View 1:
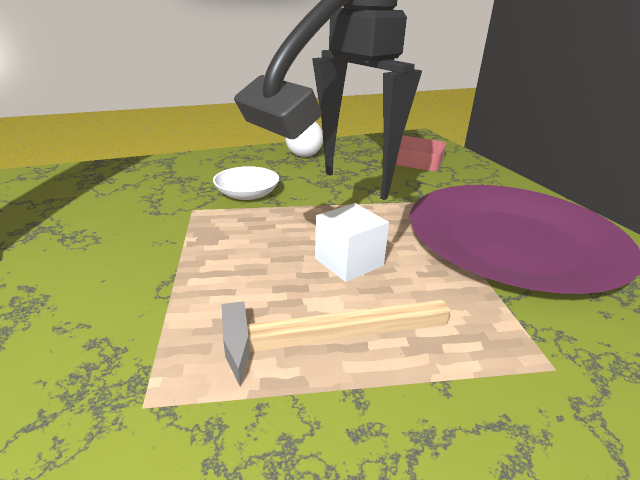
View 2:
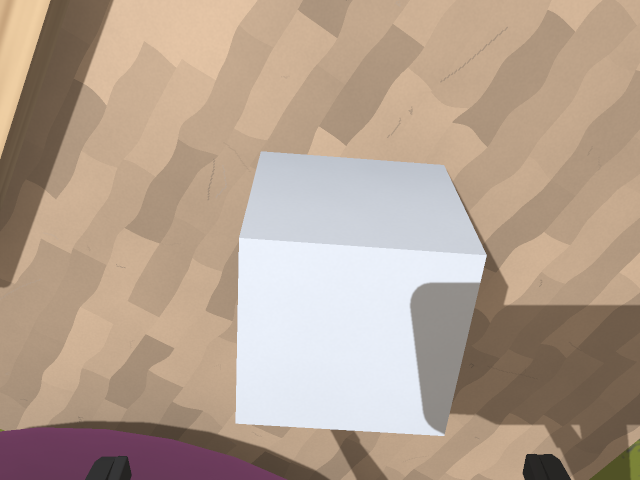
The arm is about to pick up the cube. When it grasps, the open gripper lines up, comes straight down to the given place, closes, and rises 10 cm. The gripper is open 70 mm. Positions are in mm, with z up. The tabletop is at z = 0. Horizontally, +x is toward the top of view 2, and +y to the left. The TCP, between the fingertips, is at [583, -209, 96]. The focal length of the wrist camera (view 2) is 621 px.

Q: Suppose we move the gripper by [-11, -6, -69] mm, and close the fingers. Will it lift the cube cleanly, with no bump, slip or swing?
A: Yes
